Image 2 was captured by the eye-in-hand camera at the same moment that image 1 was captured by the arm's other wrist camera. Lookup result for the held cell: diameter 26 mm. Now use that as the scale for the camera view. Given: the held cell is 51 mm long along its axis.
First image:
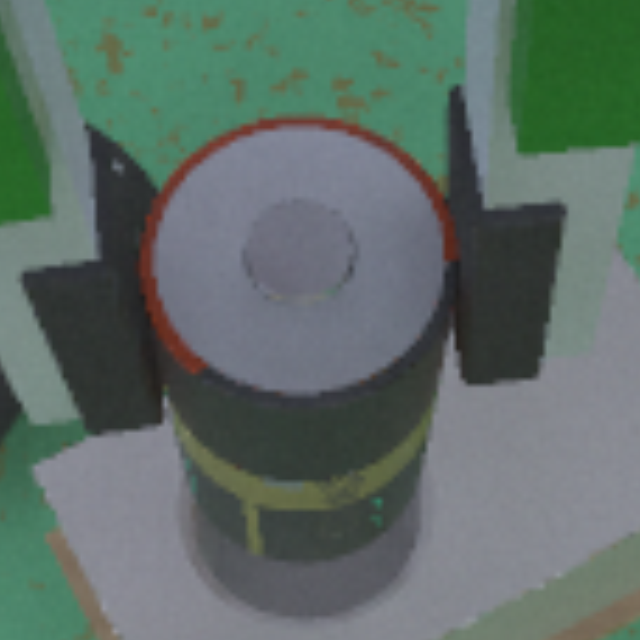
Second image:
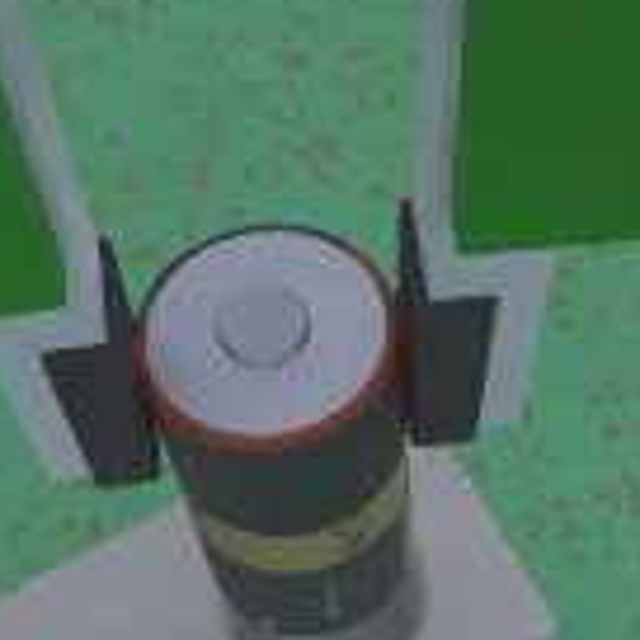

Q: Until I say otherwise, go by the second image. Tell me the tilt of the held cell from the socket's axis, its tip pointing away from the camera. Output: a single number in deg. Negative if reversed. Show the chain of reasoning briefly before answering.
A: If it were straight, the held cell would be seen about 20° from end-on
It's seen about 25° from end-on
Its top leans 25 - 20 = 5° away from the camera, so its tip points toward the camera
Answer: -5

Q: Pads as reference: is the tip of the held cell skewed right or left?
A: right

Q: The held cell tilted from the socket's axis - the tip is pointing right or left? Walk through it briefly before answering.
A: Tip at (309, 541)
50 mm back along its center line: (264, 329)
If it were straight, that would be at (291, 361)
The difference has a component of 23.1 px left
At about 10.48 px/mm, that's 23.1 / 10.48 = 2.2 mm
Its top leans asin(2.2 / 50) = 3° that way, so its tip points right
Answer: right

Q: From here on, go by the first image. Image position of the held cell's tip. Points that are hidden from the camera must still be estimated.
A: (303, 445)

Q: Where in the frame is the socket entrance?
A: (305, 503)

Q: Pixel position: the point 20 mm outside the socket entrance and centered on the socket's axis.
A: (295, 438)

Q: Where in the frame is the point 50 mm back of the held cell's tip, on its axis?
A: (299, 255)

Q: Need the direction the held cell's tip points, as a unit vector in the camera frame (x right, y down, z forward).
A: [0.00, 0.16, 0.99]

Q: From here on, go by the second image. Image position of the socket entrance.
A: (320, 593)

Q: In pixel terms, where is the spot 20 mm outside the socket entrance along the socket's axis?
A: (315, 544)

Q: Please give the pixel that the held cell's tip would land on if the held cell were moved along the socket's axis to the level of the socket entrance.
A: (314, 589)

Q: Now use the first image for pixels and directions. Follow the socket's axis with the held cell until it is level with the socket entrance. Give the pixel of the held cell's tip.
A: (312, 507)
